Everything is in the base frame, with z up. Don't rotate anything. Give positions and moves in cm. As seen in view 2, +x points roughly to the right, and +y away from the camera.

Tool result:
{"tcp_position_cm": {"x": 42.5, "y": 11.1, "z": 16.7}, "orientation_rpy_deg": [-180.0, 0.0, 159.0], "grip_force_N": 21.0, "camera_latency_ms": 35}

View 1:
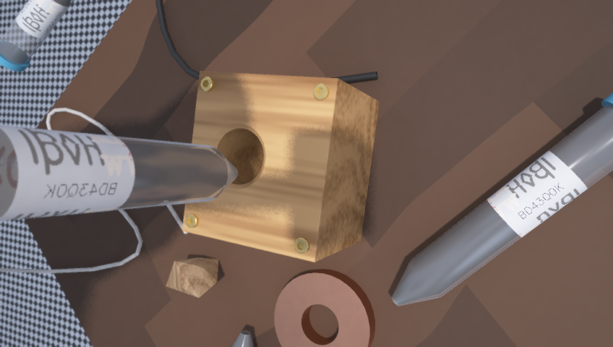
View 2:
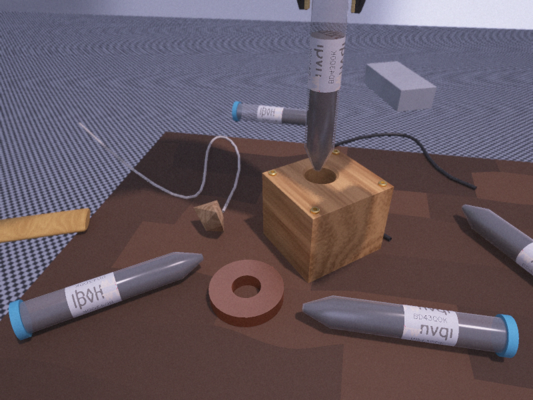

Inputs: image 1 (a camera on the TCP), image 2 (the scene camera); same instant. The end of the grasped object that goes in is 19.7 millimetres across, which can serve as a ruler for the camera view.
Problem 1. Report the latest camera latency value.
35 ms
